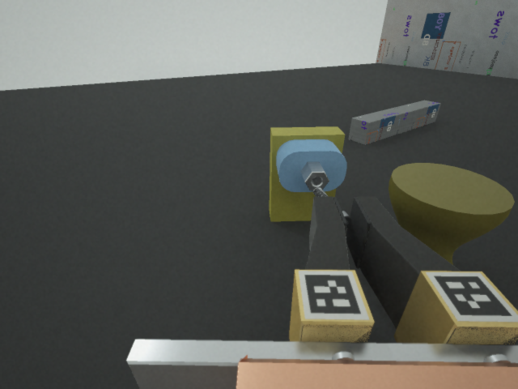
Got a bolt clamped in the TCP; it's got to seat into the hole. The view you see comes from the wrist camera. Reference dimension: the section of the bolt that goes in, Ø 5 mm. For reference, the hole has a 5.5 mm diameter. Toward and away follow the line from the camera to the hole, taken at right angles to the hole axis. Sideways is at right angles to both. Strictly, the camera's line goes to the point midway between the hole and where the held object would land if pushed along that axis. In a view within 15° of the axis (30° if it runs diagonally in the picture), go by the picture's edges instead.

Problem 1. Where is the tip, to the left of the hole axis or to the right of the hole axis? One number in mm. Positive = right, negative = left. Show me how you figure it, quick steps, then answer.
Tip at (317, 190), hole at (317, 181)
Gap along the axis ≈ 10.8 mm
Pushed straight in, it lands at (313, 181)
Its miss has a component of 3.5 px left
Scale that way ≈ 1.81 px/mm
Offset = 3.5 / 1.81 = 1.9 mm
So: -1.9
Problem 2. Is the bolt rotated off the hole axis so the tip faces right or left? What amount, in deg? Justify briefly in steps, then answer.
Tip at (317, 190)
10 mm back along its center line: (325, 201)
If it were straight, that would be at (321, 201)
The difference has a component of 3.5 px right
At about 2.04 px/mm, that's 3.5 / 2.04 = 1.7 mm
Its rear end leans asin(1.7 / 10) = 10° that way, so its tip points left
So: 10° left
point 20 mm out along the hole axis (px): (326, 200)
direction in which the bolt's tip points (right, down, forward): [-0.24, -0.52, 0.82]
